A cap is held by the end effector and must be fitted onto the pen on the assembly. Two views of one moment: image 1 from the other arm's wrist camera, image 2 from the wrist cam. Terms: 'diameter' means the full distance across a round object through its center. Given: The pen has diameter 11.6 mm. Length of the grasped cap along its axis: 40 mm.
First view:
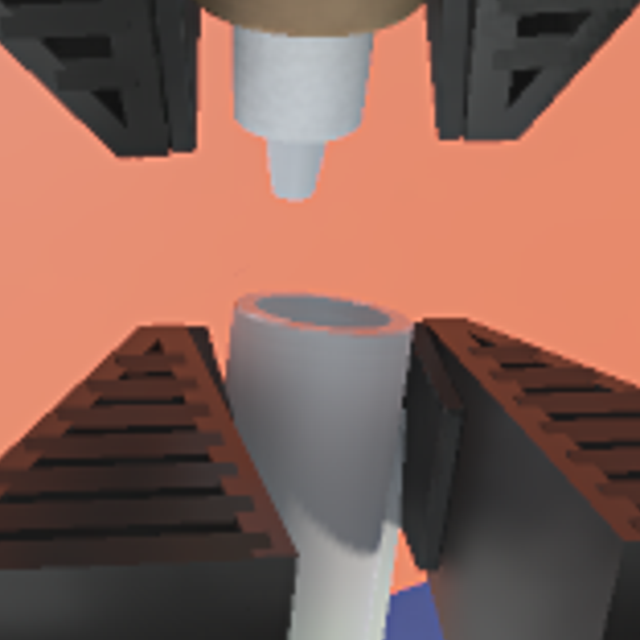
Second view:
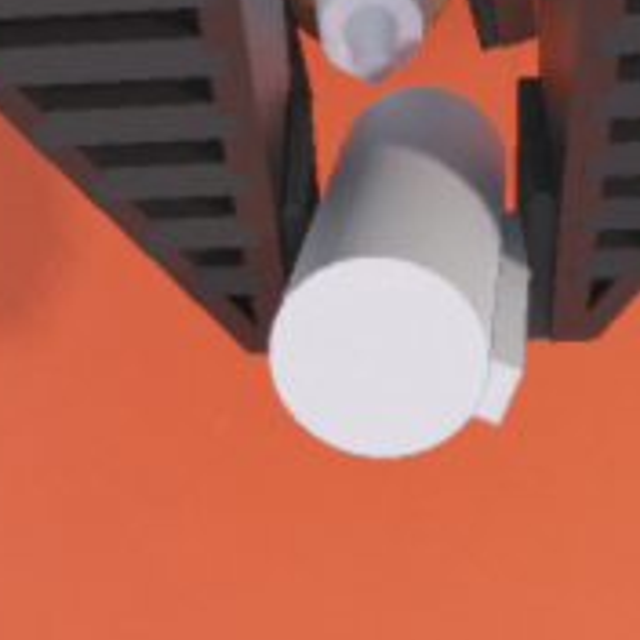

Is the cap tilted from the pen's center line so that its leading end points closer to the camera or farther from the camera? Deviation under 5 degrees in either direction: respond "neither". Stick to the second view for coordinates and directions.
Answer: farther

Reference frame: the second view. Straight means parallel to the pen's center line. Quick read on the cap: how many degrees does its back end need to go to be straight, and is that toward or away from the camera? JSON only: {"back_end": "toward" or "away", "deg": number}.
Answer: {"back_end": "away", "deg": 17}

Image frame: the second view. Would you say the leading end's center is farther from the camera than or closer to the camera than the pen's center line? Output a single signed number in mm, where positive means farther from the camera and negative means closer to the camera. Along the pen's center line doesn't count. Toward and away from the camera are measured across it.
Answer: 3

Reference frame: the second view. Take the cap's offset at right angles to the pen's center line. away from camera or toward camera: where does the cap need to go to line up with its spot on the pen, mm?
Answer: toward camera, 3 mm

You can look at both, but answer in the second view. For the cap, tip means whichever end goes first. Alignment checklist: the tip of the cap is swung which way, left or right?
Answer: right

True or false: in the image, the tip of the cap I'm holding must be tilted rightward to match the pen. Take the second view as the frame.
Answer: False
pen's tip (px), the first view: (293, 190)
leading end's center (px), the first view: (323, 311)
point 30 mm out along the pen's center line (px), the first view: (275, 486)
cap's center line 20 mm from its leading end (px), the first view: (294, 525)
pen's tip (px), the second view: (373, 68)
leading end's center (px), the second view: (422, 169)
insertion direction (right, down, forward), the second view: [-0.02, -0.77, 0.64]
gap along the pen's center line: 13 mm
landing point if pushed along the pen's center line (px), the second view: (414, 89)
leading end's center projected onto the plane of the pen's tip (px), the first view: (333, 174)

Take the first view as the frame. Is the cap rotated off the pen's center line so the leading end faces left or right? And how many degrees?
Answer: right, 4 degrees
